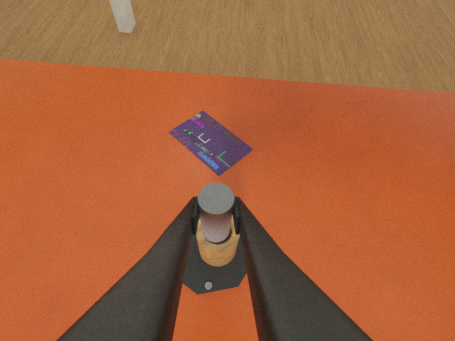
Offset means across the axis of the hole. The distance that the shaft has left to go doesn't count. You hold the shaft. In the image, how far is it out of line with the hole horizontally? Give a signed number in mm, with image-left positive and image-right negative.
+1.6 mm

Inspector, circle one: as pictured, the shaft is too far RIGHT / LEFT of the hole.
Left
